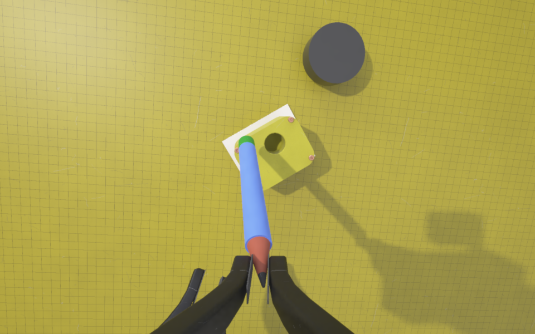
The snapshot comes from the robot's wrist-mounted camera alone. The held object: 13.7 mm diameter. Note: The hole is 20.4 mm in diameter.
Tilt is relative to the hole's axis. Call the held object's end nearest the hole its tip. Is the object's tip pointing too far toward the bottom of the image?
No

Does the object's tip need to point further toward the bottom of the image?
Yes

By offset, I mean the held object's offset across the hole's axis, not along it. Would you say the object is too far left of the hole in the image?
Yes

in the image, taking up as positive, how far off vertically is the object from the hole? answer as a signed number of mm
+4.1 mm

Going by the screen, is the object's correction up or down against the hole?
The correction is down on the screen.

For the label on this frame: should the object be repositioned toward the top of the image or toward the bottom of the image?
Bottom
